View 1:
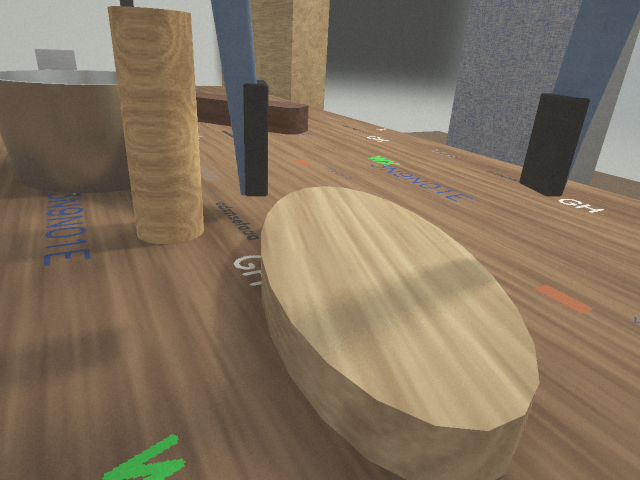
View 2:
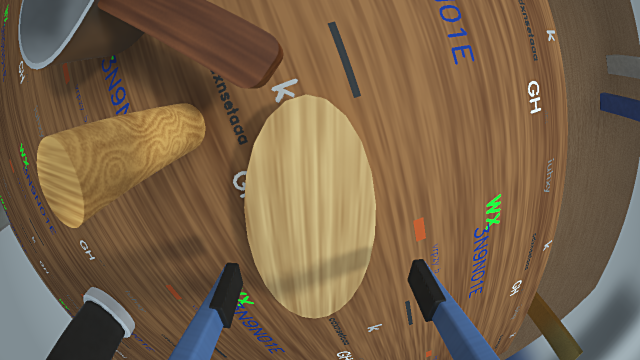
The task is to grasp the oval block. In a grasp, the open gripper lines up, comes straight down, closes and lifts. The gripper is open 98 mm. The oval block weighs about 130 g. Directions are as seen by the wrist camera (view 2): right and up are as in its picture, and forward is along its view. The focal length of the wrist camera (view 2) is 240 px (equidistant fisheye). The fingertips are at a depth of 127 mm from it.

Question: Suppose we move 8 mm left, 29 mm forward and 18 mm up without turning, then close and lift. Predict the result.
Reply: It's held firmly, and lifts cleanly.

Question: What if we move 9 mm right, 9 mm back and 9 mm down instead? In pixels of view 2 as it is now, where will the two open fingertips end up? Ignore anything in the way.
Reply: (253, 295) and (427, 287)

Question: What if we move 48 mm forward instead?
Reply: (260, 250) and (388, 248)
